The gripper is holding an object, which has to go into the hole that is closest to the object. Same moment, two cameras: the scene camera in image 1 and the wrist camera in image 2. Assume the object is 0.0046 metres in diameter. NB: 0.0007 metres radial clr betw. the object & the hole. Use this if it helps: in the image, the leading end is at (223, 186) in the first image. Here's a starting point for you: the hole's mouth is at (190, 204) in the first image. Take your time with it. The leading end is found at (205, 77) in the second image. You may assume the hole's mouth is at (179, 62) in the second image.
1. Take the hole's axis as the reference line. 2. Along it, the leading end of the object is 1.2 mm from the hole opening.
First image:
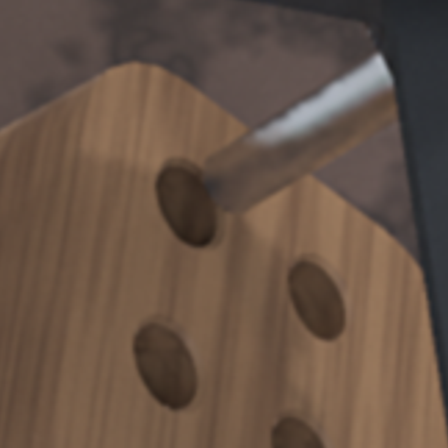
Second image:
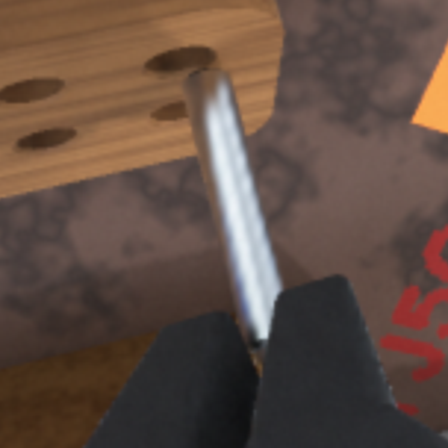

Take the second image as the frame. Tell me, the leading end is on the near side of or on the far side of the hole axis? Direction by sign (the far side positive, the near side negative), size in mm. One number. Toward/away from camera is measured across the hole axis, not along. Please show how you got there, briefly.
The second image: leading end at (205, 77), hole at (179, 62)
The first image: leading end at (223, 186), hole at (190, 204)
Let g be the gap along the axis, d the offset away from the second image's camera, and s the offset to the right in the second image
s ≈ 1.9 mm
In the second image it looks 1.8 mm out along the axis: 0.93 g + 0.36 d = 1.8
In the first image it looks -0.1 mm across the axis (down is positive): 0.7 d - 0.71 s = -0.1
Solving: g = 1.2 mm, d = 1.8 mm
=> 1.8

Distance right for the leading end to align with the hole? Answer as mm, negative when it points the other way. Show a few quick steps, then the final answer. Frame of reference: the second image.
Leading end at (205, 77), hole at (179, 62)
Gap along the axis ≈ 1.2 mm
Pushed straight in, it lands at (201, 65)
Its miss has a component of 21.4 px right
Scale that way ≈ 11.15 px/mm
Offset = 21.4 / 11.15 = 1.9 mm
=> -1.9

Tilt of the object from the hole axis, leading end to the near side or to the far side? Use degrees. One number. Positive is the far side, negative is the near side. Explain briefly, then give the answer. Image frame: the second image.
If it were straight, the object would be seen about 70° from end-on
It's seen about 65° from end-on
Its rear end leans 70 - 65 = 5° to the near side, so its leading end points to the far side
=> 5
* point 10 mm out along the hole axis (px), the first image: (298, 148)
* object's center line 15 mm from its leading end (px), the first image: (372, 95)
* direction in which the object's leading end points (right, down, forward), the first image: [-0.67, 0.41, 0.61]
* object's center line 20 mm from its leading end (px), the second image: (255, 283)
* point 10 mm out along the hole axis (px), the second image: (205, 167)
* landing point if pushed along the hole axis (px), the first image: (211, 192)

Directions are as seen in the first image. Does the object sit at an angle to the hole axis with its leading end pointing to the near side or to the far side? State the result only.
far side
